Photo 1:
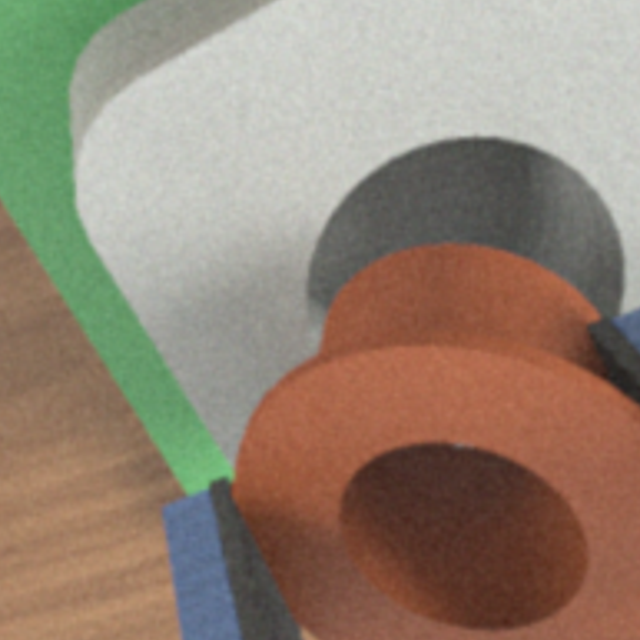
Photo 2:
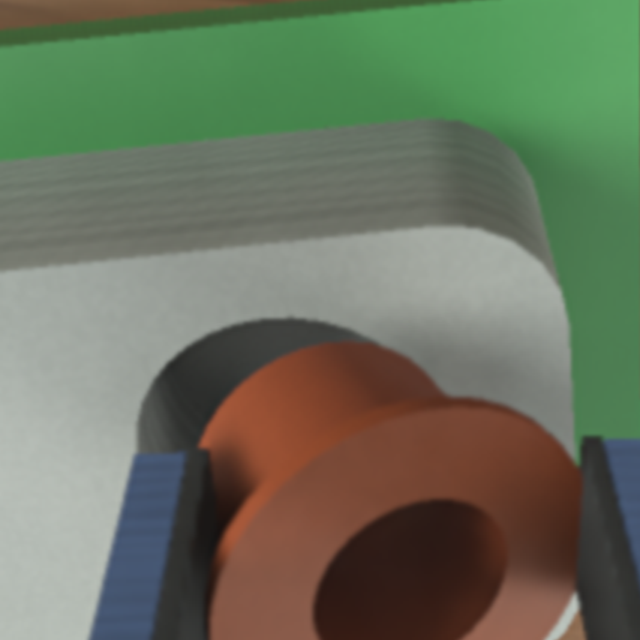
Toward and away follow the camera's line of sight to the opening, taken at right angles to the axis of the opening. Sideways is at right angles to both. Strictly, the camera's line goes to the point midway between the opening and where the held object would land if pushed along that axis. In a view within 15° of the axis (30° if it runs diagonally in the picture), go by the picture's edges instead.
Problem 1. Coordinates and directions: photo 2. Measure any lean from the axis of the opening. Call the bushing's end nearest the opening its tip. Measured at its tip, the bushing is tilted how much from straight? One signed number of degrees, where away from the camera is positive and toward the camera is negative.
+3°
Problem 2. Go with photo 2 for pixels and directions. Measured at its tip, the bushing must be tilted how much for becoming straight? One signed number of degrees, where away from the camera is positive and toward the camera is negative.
-3°
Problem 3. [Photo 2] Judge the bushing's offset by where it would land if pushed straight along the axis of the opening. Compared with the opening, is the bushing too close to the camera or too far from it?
Too close
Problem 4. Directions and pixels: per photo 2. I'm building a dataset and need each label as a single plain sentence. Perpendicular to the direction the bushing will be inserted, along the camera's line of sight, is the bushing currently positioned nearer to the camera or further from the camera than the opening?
It is positioned nearer to the camera.
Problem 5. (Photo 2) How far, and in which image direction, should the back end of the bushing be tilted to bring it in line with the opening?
22° to the left
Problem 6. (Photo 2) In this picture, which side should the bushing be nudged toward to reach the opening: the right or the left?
It should be nudged toward the left.
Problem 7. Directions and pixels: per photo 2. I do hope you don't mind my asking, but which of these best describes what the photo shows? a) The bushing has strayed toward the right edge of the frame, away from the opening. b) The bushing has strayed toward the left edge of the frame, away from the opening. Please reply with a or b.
a
